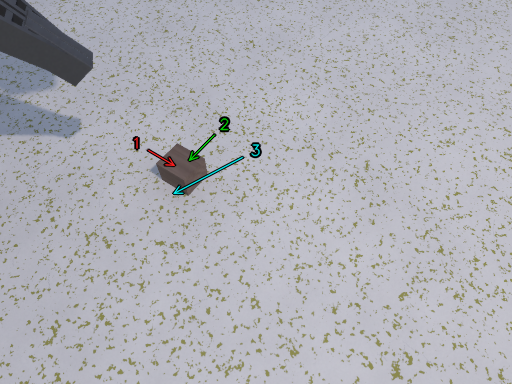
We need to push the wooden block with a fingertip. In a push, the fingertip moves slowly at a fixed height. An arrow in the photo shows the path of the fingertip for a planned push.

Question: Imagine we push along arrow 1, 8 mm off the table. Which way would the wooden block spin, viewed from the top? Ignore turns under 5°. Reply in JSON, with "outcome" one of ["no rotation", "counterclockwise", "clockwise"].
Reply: {"outcome": "no rotation"}
